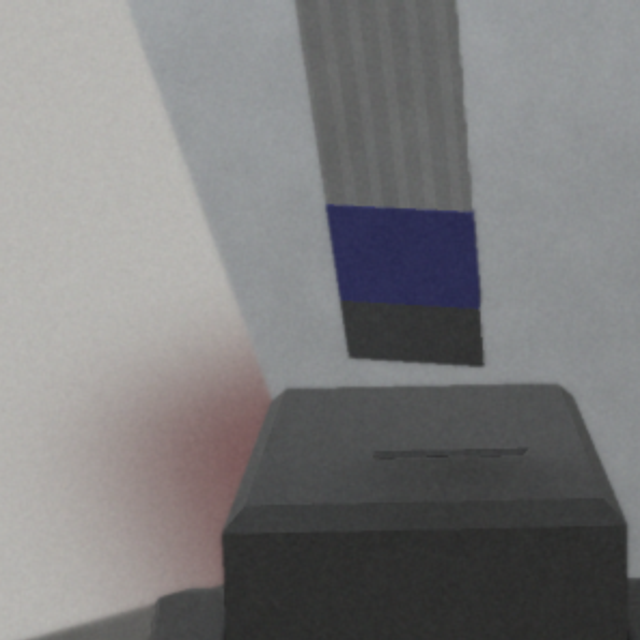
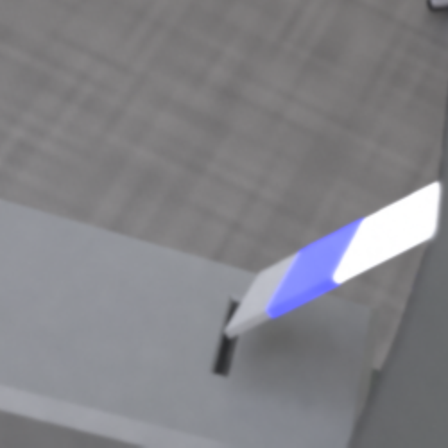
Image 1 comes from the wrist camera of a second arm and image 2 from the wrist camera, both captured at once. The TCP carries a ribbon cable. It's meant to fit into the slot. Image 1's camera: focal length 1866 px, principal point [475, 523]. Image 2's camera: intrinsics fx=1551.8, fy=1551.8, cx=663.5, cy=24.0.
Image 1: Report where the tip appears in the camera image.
[417, 358]

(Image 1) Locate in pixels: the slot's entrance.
[451, 453]

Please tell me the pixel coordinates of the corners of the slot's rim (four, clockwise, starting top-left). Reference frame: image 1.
[379, 452], [523, 449], [524, 454], [378, 457]

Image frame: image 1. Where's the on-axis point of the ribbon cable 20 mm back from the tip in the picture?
[378, 24]

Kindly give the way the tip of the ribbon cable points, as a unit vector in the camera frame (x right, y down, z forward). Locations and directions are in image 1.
[0.06, 0.68, 0.73]

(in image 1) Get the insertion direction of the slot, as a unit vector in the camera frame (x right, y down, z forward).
[0.01, 0.96, 0.26]

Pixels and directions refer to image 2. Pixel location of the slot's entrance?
[231, 335]

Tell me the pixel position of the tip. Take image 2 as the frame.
[245, 304]

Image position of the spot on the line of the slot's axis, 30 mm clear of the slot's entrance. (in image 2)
[362, 27]

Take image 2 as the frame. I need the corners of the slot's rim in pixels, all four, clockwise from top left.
[233, 297], [247, 301], [229, 374], [214, 370]

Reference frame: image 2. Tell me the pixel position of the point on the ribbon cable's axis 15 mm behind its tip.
[407, 222]

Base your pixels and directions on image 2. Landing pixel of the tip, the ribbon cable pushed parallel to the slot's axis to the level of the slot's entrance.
[225, 351]

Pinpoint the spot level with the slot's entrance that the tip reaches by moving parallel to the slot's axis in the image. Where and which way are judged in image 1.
[419, 453]

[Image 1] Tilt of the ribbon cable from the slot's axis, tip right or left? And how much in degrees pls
right, 4 degrees

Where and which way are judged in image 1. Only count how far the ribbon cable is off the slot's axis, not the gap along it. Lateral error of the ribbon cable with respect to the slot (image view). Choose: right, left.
Left

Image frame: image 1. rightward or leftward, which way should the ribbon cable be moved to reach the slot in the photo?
rightward

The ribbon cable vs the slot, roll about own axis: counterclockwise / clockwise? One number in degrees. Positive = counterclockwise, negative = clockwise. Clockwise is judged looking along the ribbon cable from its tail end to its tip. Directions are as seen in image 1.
-13

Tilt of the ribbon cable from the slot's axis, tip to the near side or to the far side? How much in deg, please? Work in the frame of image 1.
far side, 32 degrees

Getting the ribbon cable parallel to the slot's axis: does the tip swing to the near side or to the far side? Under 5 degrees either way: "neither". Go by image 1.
near side

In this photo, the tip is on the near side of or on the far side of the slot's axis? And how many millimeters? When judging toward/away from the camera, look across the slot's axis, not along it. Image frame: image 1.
far side, 0.1 mm
